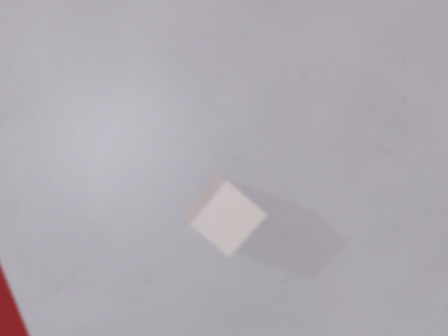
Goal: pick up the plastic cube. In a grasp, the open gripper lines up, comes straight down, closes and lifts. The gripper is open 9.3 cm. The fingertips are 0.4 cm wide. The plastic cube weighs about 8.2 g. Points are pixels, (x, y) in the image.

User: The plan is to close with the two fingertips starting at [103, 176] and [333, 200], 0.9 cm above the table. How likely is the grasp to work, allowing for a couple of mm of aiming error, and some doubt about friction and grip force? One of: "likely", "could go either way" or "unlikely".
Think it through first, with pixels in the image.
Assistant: Way in: clear.
The fingers overlap it by 1.2 cm from their tips.
They meet a corner or a slope.
That's too steep for friction to hold.
Answer: unlikely
